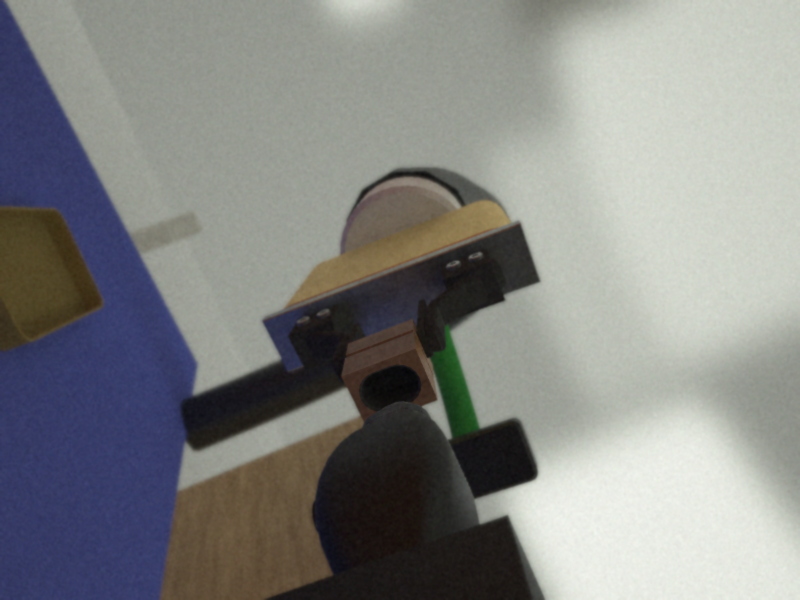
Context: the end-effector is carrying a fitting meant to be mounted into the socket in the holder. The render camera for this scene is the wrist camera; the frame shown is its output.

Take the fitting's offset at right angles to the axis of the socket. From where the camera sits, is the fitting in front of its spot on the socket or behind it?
in front

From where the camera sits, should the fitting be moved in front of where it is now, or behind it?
behind

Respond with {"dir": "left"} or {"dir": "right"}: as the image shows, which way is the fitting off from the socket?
{"dir": "right"}
